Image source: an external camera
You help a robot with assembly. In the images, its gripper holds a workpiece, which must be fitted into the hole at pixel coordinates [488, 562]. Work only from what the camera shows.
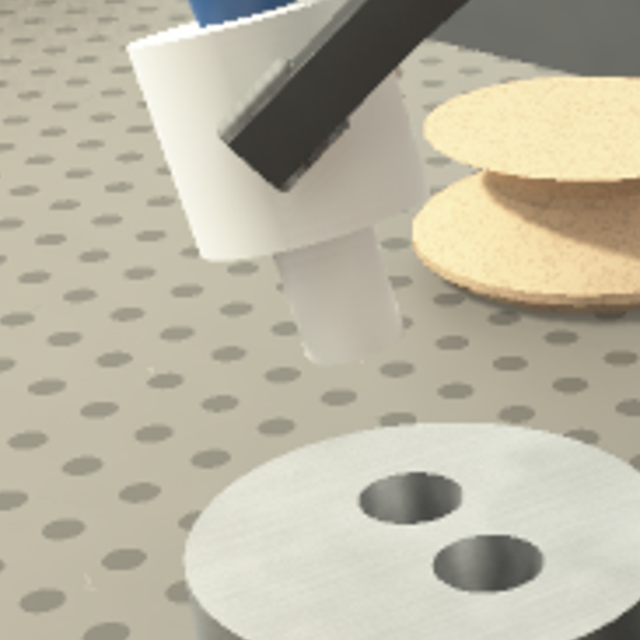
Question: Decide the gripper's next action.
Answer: Tilt the workpiece's top 12.6° right and 10.4° to the near side, pivoting on its leading end. Shift the workpiece 18.1 mm right and 22.4 mm to the near side. Then push it straight in.
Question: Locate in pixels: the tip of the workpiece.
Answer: (357, 347)
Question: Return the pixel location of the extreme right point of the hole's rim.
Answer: (544, 558)
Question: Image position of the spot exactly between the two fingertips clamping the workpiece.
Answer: (238, 121)
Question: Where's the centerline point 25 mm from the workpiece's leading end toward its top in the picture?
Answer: (308, 196)
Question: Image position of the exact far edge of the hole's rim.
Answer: (484, 534)
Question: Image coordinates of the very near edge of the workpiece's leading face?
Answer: (355, 360)
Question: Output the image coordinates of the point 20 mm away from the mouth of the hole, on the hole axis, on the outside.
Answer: (482, 452)
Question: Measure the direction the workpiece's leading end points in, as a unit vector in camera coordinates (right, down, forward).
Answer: [0.23, 0.89, 0.40]
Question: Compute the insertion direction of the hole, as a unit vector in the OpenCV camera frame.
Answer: [-0.02, 0.85, 0.53]
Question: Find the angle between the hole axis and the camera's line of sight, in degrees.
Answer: 58.4
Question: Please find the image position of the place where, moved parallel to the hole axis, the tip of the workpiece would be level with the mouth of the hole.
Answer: (372, 502)
